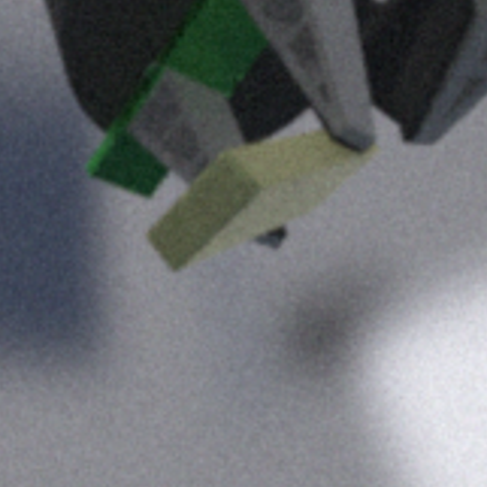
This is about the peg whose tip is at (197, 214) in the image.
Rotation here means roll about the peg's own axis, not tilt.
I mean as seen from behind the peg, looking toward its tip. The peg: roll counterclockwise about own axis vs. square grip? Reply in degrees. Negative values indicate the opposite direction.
5.8
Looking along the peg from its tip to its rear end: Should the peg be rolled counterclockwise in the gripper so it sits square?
yes
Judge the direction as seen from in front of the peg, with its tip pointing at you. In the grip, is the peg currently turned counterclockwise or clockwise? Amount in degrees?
clockwise, 5.8°
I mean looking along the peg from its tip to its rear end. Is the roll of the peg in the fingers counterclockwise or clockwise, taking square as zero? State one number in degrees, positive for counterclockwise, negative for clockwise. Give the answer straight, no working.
-5.8
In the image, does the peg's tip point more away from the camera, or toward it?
toward
